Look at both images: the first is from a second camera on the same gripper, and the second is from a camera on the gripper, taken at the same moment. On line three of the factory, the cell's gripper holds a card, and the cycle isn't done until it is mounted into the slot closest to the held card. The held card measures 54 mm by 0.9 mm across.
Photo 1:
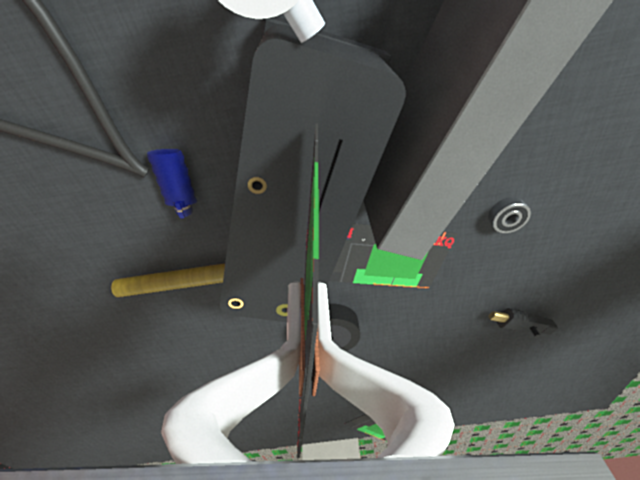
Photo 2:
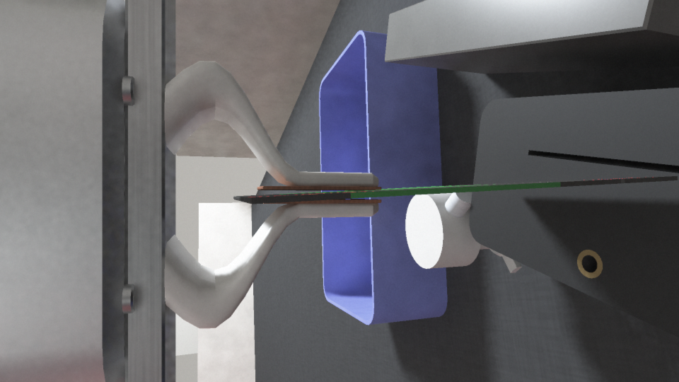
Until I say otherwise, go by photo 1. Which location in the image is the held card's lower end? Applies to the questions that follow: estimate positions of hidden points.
(311, 190)
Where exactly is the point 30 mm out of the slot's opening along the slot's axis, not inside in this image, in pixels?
(326, 243)
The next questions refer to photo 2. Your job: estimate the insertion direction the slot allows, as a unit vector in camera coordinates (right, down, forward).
[0.94, 0.00, 0.33]
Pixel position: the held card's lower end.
(568, 182)
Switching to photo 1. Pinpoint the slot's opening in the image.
(321, 199)
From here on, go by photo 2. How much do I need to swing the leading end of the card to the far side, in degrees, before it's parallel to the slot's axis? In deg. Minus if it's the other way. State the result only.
0
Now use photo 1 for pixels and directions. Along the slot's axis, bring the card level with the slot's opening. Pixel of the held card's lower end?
(310, 183)
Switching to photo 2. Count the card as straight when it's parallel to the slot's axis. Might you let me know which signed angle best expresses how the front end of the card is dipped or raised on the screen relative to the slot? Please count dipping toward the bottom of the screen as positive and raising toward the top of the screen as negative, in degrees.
-3°
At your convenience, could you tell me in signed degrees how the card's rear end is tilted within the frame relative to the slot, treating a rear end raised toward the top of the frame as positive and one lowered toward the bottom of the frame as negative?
-3°
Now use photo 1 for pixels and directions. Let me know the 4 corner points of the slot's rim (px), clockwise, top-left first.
(338, 140), (342, 141), (308, 245), (305, 244)
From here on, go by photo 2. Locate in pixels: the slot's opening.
(607, 161)
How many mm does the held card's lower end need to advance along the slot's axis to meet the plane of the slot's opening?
5.2 mm
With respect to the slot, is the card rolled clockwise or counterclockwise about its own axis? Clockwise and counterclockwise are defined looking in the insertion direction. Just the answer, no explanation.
counterclockwise
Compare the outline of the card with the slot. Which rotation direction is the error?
Counterclockwise
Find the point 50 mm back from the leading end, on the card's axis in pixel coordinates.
(400, 190)
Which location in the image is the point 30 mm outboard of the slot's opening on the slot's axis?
(513, 157)
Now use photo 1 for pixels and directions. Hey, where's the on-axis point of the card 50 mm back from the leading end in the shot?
(308, 279)
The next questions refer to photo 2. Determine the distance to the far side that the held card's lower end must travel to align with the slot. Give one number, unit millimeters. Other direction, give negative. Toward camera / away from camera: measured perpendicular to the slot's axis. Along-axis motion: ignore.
-6.7
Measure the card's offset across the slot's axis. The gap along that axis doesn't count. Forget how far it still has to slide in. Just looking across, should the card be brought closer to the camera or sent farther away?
closer
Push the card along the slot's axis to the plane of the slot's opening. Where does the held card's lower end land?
(582, 182)
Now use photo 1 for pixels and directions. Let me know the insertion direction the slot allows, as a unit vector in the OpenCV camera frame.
[-0.05, -0.63, 0.77]
